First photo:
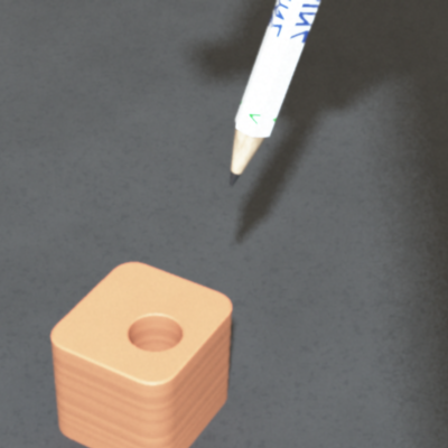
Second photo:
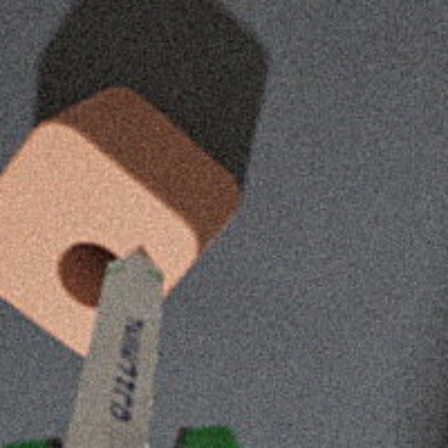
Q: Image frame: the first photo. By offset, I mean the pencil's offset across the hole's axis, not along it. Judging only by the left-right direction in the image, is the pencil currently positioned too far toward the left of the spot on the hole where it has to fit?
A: No

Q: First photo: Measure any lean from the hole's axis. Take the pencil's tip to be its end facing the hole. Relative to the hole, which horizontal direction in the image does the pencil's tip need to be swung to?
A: Right

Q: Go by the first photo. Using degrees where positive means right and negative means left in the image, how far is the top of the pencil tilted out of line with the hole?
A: 16°

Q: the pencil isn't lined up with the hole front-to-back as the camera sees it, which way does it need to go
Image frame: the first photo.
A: forward, toward the camera

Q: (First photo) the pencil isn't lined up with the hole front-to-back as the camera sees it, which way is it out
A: back, away from the camera

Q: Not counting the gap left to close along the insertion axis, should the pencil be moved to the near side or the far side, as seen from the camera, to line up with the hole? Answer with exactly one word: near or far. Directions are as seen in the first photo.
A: near

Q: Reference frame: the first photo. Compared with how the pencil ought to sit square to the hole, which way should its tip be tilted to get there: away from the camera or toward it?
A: Away from the camera

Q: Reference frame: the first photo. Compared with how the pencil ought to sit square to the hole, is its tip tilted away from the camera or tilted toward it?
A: Toward it

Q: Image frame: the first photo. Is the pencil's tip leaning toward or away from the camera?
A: It's leaning toward the camera.
